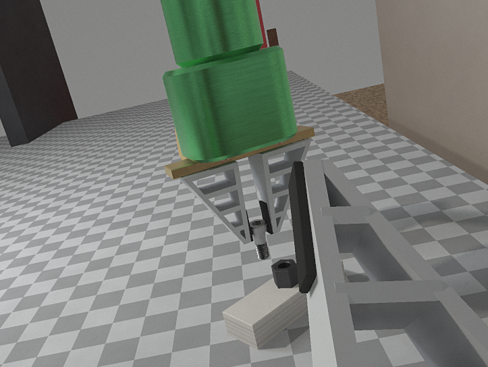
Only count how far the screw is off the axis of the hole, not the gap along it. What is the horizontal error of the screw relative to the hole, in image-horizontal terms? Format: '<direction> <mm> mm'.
left 11.9 mm

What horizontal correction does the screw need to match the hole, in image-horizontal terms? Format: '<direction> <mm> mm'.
right 11.9 mm

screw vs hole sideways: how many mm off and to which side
11.9 mm, left
